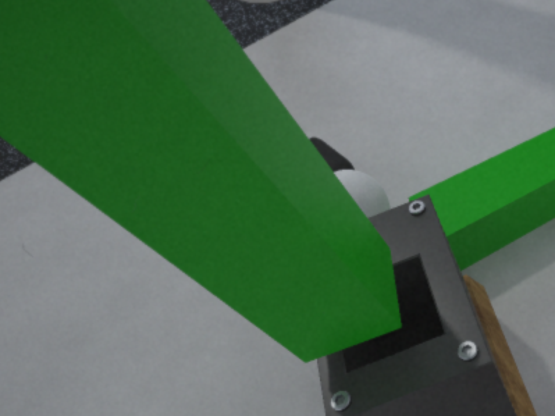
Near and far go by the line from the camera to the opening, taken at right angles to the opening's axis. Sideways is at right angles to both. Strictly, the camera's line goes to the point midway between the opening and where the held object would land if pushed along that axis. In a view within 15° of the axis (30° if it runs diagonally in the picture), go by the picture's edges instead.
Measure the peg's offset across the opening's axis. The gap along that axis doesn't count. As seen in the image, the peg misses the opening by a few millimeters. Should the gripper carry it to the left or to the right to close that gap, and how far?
To the right, 7 mm
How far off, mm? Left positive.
7 mm
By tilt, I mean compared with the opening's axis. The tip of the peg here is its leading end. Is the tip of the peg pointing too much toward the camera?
Yes
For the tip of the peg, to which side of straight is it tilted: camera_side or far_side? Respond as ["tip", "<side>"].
["tip", "camera_side"]
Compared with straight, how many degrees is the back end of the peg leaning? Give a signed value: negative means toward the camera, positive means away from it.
+5°
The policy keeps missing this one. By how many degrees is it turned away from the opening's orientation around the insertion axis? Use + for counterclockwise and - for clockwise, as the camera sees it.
-5°
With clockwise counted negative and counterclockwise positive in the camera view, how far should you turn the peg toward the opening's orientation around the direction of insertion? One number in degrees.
+5°
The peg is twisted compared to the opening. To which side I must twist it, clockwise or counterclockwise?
Counterclockwise
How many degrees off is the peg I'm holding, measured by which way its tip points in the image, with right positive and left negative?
4°
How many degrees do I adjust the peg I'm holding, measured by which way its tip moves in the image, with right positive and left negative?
-4°
